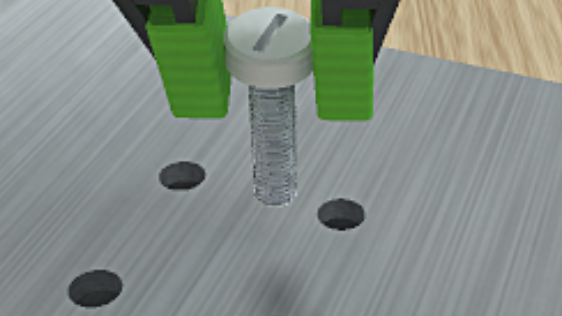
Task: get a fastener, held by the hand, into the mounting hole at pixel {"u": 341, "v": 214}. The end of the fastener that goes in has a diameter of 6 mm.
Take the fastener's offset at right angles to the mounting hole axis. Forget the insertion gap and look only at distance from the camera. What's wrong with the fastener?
Too close to the camera.
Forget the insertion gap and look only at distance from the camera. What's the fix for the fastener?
Move it away from the camera.
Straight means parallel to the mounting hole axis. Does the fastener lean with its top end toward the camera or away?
toward
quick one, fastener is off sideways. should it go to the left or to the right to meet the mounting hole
to the right
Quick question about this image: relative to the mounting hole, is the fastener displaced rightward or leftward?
It's displaced leftward.
